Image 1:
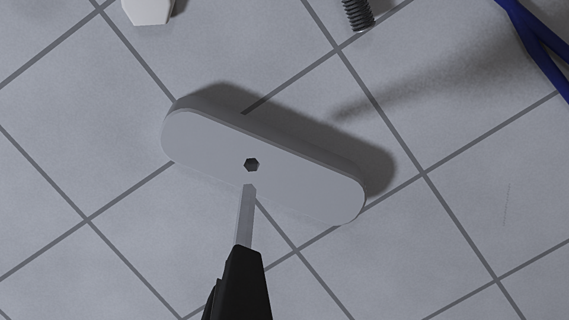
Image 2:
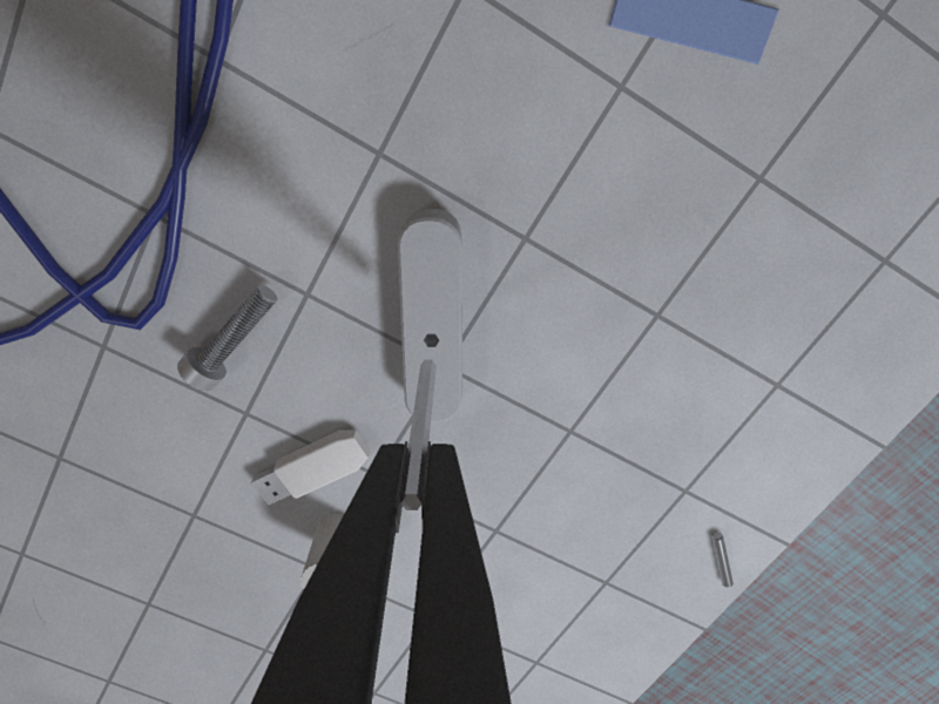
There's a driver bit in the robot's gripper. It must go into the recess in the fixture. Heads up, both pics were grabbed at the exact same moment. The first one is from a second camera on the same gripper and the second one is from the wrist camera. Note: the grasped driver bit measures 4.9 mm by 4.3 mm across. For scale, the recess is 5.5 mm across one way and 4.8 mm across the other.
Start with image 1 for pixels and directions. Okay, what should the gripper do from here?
It's lined up and straight, so guide it straight in.

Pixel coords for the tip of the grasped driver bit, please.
[248, 189]

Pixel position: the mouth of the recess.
[251, 164]

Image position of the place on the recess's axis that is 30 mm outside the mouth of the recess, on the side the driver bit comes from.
[247, 207]

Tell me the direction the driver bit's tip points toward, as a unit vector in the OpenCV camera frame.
[0.00, -0.40, 0.92]

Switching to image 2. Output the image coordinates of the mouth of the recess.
[431, 340]

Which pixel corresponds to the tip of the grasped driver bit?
[428, 365]

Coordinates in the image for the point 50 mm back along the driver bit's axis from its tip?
[417, 457]

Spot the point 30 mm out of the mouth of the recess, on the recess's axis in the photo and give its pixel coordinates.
[426, 381]

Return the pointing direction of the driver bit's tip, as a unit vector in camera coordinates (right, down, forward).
[0.00, -0.40, 0.92]

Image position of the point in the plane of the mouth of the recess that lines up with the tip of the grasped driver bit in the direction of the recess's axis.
[431, 340]

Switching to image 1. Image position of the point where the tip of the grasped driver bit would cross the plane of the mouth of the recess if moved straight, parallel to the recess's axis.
[251, 164]
